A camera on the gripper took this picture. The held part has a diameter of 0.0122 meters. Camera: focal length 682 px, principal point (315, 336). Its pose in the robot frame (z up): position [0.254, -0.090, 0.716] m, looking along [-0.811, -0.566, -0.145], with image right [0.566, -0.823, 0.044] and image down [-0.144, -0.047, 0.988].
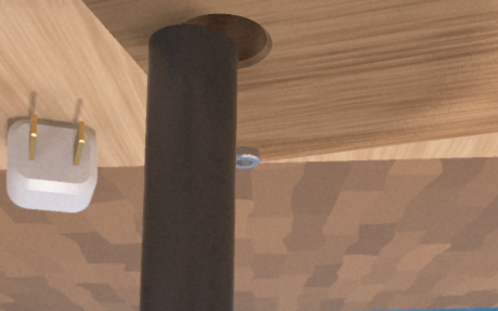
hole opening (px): (222, 43)
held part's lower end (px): (193, 49)
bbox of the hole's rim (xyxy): [178, 17, 266, 67]
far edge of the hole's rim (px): (222, 67)
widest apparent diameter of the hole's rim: 89 px
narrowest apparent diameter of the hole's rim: 50 px
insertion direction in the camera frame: [-0.04, -0.99, 0.15]
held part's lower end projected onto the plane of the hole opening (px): (193, 37)
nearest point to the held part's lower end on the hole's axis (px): (223, 56)
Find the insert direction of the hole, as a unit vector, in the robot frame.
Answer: [0.00, 0.00, -1.00]
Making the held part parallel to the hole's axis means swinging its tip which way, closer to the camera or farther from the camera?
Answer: farther
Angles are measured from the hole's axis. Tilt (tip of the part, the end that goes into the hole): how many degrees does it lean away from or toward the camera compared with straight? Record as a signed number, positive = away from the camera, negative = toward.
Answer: -2°
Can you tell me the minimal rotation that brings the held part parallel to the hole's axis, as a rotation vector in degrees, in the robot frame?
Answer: [1, 2, 0]
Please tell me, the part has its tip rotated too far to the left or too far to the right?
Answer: Too far to the right.
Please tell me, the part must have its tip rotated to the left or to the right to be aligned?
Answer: To the left.
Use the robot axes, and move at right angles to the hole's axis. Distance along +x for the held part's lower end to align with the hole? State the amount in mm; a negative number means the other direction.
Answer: 0.6
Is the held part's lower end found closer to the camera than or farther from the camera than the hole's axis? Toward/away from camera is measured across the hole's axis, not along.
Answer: closer
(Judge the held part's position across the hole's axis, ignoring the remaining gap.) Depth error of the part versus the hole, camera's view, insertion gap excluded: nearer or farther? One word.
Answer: nearer
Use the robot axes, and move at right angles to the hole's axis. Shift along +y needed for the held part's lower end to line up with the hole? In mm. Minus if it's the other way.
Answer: -4.2
